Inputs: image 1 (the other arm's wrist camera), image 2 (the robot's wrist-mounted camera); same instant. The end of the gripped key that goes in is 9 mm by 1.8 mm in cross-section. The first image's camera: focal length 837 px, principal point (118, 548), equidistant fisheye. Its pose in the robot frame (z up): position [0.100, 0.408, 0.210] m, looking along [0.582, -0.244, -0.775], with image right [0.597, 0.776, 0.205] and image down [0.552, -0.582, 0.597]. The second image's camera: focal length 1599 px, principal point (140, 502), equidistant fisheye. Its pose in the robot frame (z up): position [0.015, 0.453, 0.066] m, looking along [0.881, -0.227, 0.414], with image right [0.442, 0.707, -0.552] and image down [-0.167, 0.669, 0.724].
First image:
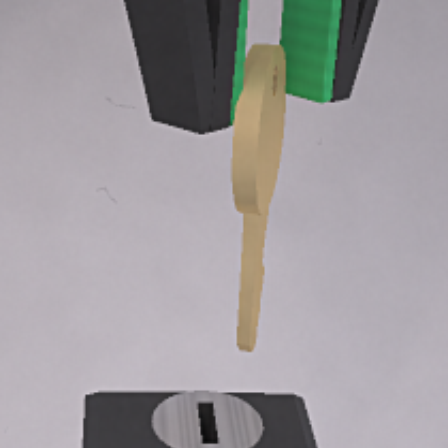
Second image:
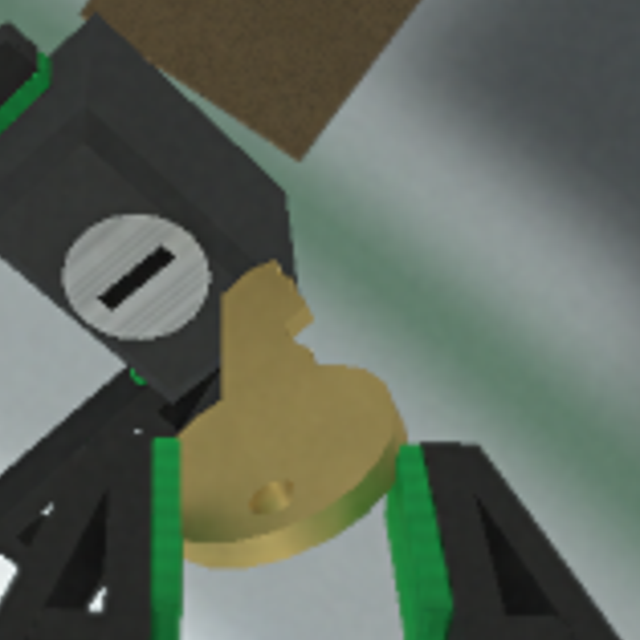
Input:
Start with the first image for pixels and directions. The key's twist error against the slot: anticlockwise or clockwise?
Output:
The twist error is clockwise.
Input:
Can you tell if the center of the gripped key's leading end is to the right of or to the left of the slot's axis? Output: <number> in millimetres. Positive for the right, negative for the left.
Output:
4.5
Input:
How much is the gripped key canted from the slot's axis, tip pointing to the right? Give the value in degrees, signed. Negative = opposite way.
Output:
2
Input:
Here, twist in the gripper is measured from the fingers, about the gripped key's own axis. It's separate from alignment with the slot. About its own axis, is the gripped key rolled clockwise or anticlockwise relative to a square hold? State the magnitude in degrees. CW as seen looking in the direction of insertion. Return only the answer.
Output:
27° anticlockwise
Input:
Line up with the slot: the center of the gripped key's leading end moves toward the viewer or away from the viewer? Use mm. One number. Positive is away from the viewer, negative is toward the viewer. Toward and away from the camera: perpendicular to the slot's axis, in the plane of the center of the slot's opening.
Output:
-12.7
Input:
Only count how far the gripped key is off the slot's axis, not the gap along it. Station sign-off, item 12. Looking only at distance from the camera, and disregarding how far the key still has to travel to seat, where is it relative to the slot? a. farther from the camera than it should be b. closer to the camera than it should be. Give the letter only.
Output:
a
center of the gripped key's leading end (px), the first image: (247, 346)
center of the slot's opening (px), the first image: (207, 422)
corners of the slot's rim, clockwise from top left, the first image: (196, 402), (212, 402), (219, 444), (202, 444)
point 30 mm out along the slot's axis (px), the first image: (223, 215)
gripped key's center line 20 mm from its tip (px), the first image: (256, 218)
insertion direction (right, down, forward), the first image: [0.00, 0.70, 0.71]
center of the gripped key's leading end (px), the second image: (266, 272)
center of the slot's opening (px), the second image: (136, 278)
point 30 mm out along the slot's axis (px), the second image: (129, 451)
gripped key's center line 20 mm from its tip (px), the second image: (272, 381)
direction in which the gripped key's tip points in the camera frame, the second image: [0.04, -0.61, 0.80]
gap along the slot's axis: 4.8 mm
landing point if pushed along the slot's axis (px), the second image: (264, 248)
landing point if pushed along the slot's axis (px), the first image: (244, 374)
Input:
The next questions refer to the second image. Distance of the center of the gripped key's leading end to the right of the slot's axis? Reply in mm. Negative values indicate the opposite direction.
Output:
13.1
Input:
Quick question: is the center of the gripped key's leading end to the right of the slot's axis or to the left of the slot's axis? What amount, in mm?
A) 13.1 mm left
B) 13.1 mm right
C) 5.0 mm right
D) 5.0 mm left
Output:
B
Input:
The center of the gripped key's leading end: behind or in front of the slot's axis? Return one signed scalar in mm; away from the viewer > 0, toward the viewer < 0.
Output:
-3.1
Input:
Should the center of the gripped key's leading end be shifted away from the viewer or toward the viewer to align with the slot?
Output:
away
